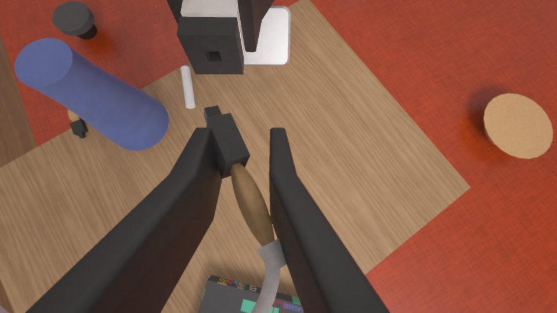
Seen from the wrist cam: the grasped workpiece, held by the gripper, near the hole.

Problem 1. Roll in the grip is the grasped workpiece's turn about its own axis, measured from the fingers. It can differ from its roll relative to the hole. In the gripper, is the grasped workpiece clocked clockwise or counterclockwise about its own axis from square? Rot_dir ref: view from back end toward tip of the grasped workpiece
Clockwise
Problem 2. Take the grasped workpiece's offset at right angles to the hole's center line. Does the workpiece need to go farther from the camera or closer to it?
Closer to the camera, by 2.4 mm.
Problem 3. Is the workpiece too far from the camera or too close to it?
Too far from the camera, by 2.4 mm.
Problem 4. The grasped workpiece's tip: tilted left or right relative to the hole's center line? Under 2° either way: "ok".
Left
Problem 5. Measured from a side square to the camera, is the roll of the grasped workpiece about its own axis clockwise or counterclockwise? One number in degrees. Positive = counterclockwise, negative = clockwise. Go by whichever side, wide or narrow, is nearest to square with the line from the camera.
-16
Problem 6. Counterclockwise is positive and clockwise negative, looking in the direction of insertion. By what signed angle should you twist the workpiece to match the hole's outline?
+18°
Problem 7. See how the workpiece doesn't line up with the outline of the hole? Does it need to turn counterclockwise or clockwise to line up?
counterclockwise
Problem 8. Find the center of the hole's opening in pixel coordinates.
(213, 56)
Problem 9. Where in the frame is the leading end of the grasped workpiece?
(210, 110)
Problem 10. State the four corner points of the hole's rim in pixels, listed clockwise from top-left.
(204, 51), (218, 51), (222, 61), (208, 61)
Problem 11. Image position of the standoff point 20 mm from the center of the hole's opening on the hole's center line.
(207, 111)
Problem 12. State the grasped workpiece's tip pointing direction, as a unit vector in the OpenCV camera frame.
[-0.43, -0.85, 0.29]
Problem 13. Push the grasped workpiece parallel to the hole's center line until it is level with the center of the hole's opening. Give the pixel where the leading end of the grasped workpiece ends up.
(215, 62)
